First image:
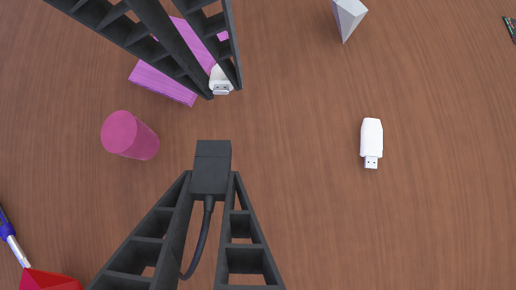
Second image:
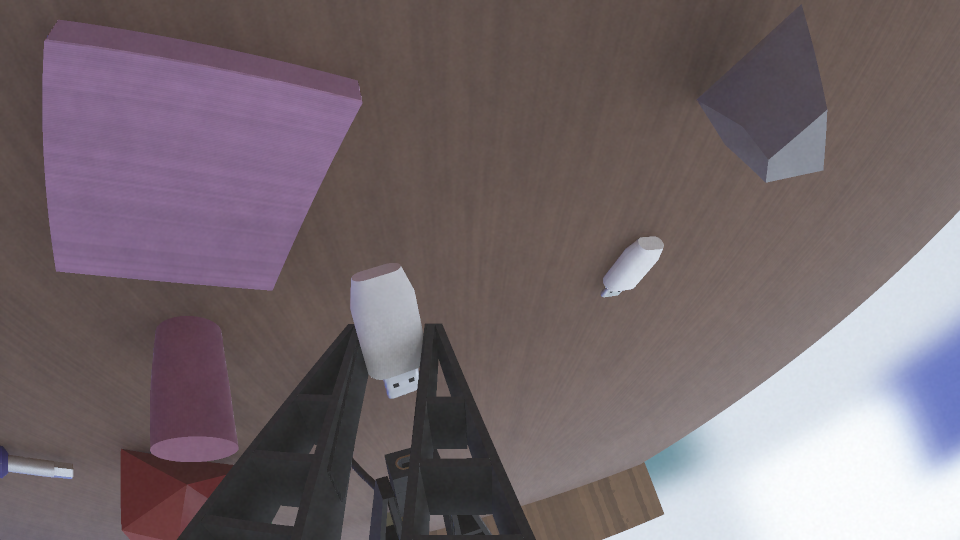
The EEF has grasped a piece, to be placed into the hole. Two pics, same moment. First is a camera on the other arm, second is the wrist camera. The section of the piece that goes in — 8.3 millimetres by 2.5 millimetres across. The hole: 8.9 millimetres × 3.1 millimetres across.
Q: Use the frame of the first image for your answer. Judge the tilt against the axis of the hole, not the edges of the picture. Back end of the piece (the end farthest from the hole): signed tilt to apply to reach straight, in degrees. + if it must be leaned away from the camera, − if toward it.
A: -16°
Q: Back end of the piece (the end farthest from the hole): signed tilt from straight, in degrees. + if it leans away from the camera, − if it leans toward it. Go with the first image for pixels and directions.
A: 16°
